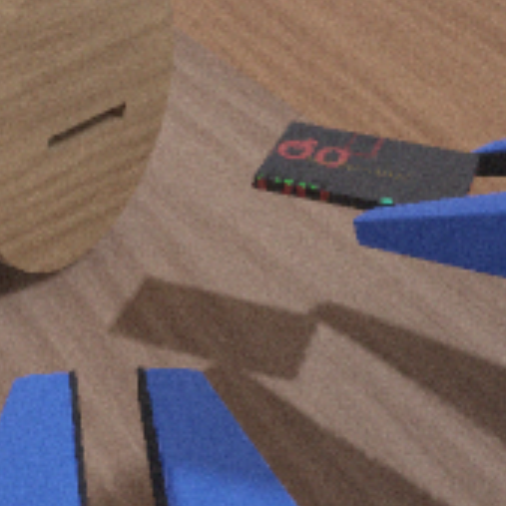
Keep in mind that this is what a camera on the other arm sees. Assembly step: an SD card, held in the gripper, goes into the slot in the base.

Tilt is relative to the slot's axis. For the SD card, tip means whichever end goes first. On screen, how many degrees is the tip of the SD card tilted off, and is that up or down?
5°, down
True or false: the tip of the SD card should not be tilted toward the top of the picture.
False
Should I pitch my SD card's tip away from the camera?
Yes.
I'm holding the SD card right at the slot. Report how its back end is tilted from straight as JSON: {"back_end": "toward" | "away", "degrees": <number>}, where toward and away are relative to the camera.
{"back_end": "away", "degrees": 11}
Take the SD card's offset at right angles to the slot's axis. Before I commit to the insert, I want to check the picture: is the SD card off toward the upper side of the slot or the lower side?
It's off toward the upper side in the picture.
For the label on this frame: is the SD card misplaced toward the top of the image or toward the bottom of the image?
Top
